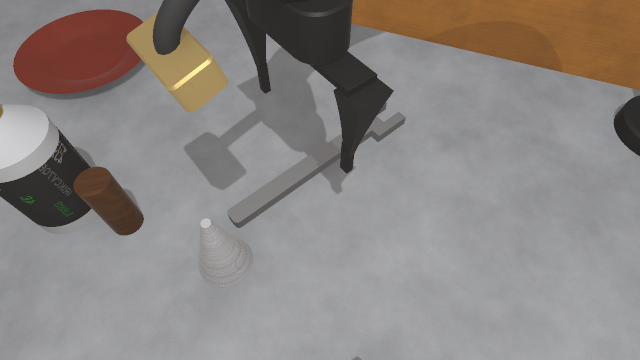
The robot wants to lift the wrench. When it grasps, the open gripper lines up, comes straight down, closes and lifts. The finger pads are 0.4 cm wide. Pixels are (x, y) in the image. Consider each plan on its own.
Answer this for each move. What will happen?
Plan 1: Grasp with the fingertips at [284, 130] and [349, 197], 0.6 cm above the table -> It's held firmly, and lifts cleanly.
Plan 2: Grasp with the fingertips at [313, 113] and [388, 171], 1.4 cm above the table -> The fingers miss it, and close on air.
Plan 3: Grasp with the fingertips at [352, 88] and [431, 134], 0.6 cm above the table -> It swings in the fingers, since they grip too far from its center of mass.
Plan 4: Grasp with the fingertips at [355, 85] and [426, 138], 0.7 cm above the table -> It swings in the fingers, since they grip too far from its center of mass.
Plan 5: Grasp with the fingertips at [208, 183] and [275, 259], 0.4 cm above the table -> It swings in the fingers, since they grip too far from its center of mass.
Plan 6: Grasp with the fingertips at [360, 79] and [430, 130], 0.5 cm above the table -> The fingers miss it, and close on air.
